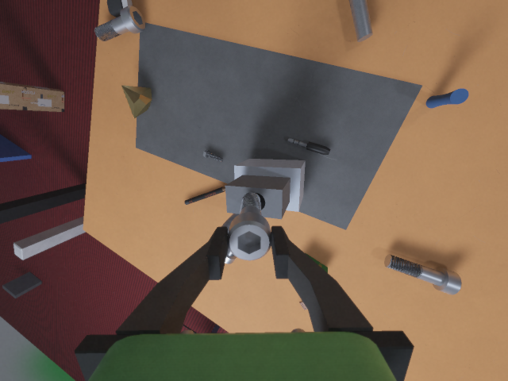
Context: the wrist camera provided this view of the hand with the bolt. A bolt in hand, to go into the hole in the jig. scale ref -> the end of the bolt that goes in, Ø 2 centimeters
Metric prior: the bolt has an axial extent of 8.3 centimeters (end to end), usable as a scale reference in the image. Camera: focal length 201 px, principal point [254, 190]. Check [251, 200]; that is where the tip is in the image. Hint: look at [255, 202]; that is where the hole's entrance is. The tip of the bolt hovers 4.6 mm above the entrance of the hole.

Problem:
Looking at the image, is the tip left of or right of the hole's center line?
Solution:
Left
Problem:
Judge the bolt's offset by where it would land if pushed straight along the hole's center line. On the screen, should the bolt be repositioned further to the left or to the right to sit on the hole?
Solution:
It should be repositioned further to the right.
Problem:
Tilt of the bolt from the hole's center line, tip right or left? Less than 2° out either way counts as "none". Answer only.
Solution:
Left
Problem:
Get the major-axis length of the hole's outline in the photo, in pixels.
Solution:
20 px
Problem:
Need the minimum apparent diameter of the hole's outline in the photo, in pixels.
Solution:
17 px
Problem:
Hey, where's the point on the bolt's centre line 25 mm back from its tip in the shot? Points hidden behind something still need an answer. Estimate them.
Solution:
[250, 209]
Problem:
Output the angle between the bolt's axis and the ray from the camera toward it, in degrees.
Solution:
20.0°
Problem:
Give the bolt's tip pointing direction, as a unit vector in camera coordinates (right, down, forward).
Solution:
[0.00, -0.29, 0.96]
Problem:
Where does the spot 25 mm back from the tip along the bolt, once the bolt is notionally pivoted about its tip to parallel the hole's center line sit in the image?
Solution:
[242, 209]
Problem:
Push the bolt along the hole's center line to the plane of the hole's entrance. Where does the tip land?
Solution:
[252, 199]
